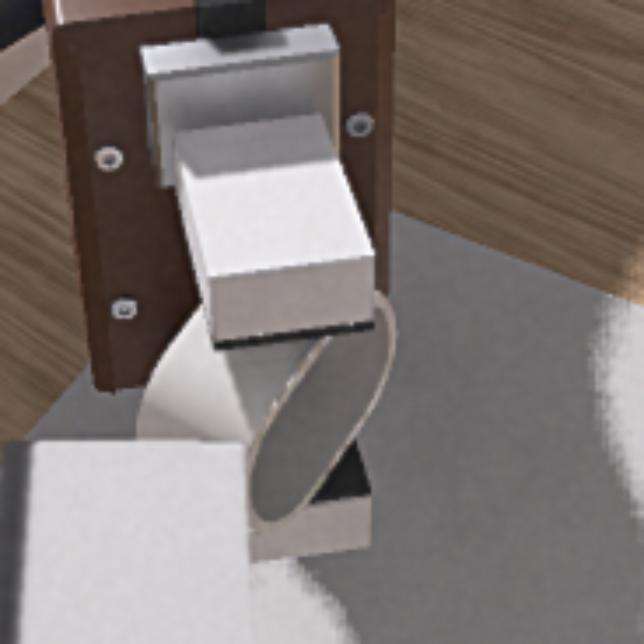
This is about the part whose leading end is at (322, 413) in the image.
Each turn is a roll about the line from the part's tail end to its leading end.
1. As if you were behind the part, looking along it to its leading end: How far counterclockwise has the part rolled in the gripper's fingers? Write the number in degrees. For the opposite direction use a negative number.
-18.1
